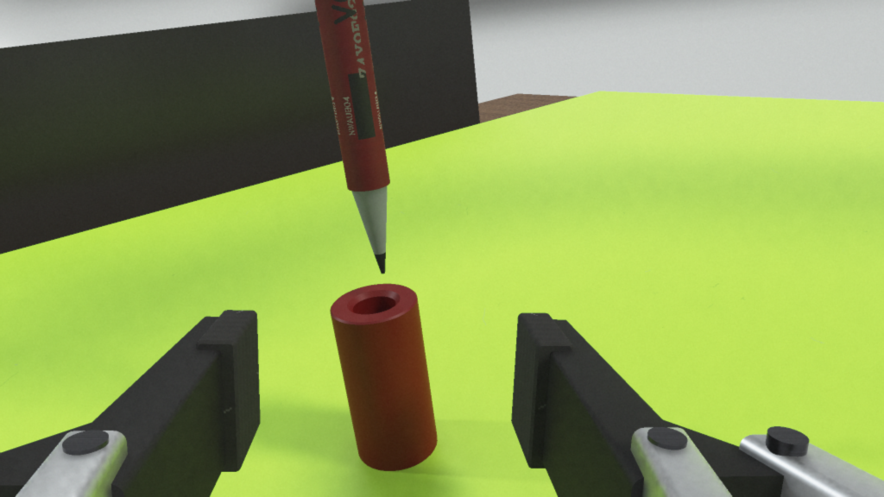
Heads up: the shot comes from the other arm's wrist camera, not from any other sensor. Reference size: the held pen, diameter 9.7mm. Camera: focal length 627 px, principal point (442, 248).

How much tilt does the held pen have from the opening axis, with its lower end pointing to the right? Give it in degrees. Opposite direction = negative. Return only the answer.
0
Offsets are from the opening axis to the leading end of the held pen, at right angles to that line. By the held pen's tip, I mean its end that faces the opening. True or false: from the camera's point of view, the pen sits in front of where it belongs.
False
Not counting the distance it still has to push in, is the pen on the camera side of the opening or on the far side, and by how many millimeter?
On the far side, 3.2 mm.
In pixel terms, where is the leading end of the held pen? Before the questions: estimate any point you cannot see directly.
(383, 273)
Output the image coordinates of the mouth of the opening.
(373, 301)
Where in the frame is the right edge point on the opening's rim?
(395, 298)
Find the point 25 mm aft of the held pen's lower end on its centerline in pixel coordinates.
(366, 171)
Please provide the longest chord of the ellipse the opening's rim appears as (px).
44
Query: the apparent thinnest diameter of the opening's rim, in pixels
18
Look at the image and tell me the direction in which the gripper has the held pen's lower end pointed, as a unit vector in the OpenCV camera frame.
[0.11, 0.92, 0.36]
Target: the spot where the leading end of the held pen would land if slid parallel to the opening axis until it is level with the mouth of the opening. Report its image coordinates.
(386, 293)
